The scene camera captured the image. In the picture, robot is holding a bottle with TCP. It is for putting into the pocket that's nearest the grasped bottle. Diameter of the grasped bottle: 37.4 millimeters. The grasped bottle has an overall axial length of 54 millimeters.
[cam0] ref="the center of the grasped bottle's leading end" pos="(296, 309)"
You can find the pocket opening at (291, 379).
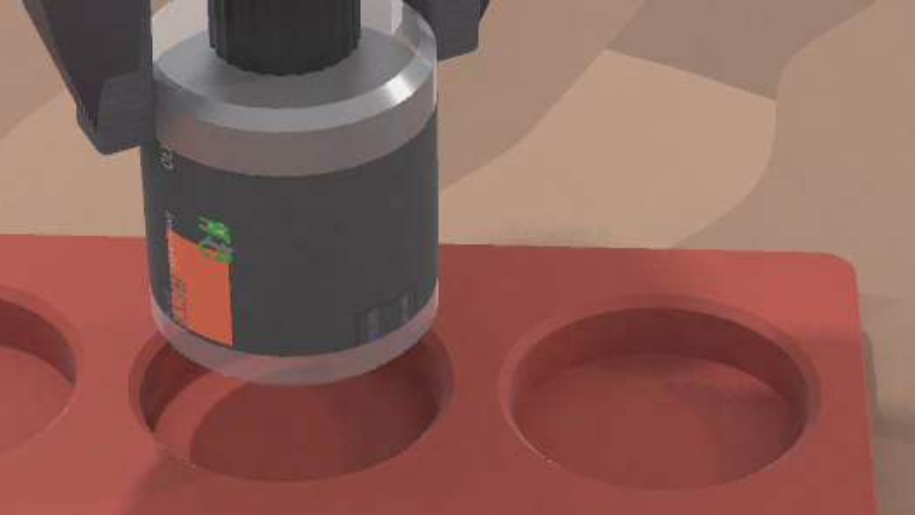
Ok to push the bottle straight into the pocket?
Yes. It's lined up and straight, so push it straight in.
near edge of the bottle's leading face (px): (299, 386)
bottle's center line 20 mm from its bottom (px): (290, 182)
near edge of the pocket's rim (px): (295, 474)
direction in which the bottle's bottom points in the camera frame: [-0.03, 0.79, 0.62]
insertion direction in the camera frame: [-0.03, 0.78, 0.62]
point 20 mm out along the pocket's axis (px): (286, 256)
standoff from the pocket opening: 11.3 mm
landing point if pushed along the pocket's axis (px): (299, 378)
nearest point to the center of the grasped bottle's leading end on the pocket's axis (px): (288, 311)
